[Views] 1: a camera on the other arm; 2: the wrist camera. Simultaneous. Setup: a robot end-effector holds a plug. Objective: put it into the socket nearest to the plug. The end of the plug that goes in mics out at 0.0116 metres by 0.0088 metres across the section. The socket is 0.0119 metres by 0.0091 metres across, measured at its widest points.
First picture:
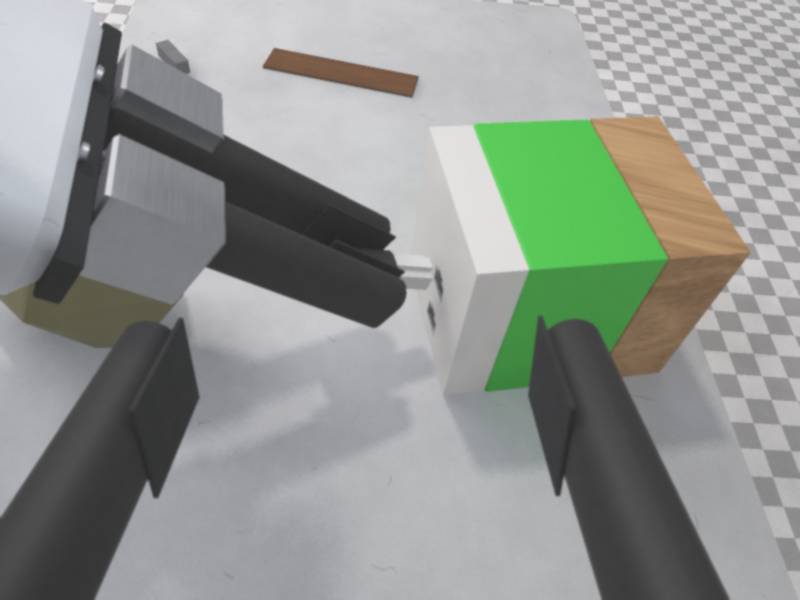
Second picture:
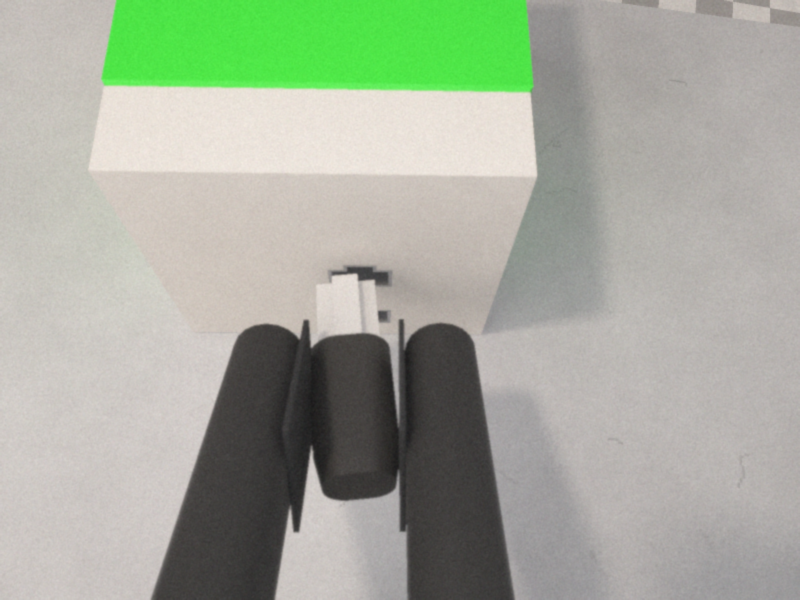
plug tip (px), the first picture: [425, 272]
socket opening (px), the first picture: [438, 284]
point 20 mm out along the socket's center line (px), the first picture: [387, 288]
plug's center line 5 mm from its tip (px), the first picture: [414, 271]
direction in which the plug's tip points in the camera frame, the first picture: [0.89, 0.04, 0.46]
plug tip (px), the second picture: [346, 292]
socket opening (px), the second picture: [360, 278]
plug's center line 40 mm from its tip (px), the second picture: [358, 469]
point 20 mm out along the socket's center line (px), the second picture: [358, 369]
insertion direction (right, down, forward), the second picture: [0.00, -0.92, 0.39]
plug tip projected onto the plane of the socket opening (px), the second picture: [347, 269]
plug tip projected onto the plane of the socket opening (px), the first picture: [438, 271]
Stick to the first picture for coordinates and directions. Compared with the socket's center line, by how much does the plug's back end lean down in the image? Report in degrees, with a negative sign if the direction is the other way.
-7
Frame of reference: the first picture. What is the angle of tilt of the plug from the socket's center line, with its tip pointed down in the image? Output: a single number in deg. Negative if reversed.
7
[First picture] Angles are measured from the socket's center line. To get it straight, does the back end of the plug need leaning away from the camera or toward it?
Away from the camera
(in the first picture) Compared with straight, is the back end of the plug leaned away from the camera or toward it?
Toward the camera
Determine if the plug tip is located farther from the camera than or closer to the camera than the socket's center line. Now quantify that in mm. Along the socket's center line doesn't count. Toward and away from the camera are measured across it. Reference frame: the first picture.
closer, 1.6 mm
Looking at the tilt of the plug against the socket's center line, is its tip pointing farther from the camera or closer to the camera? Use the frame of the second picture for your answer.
farther
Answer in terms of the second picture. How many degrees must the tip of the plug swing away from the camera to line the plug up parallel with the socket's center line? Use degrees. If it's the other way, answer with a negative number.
-18
